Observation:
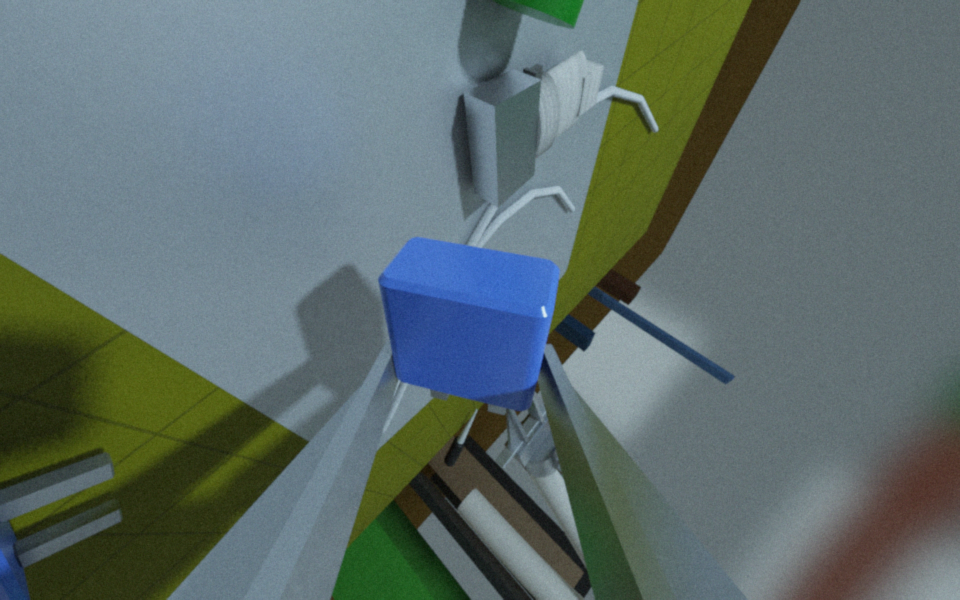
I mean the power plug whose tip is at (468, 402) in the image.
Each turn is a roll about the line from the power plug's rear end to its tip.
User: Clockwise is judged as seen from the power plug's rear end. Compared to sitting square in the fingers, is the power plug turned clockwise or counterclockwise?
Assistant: Clockwise
